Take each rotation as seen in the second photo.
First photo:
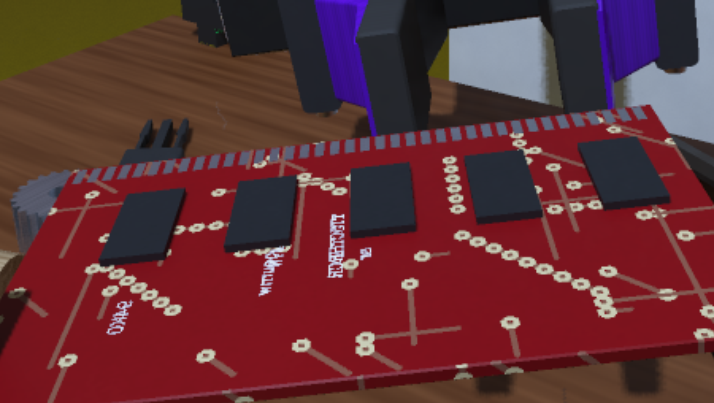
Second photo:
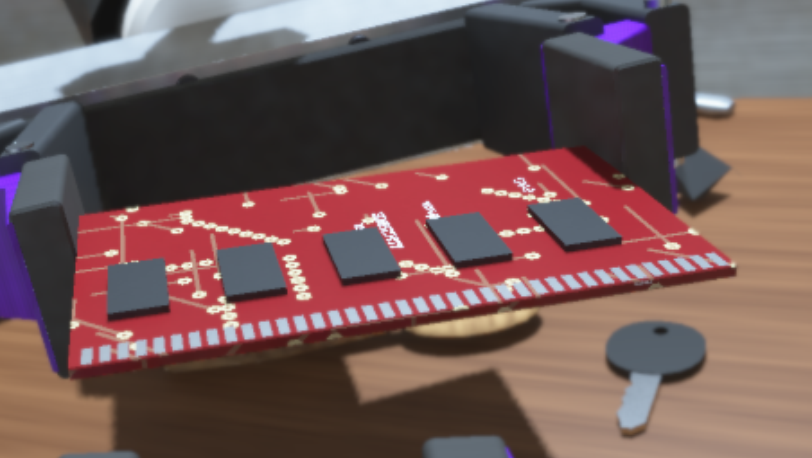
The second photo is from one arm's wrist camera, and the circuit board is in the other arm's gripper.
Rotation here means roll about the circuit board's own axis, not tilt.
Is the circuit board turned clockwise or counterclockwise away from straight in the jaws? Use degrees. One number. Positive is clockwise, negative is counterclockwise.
6
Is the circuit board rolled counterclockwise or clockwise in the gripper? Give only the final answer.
clockwise
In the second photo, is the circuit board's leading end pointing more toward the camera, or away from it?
toward
